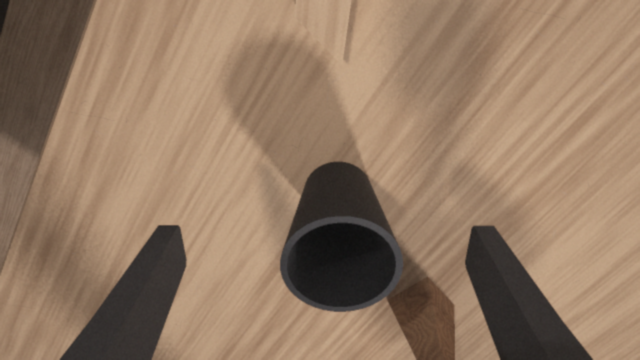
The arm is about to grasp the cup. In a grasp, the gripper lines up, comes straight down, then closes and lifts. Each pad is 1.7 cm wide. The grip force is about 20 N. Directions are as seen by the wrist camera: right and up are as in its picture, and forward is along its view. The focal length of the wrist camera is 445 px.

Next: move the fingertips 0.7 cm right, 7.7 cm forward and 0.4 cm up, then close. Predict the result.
It's held firmly, and lifts cleanly.
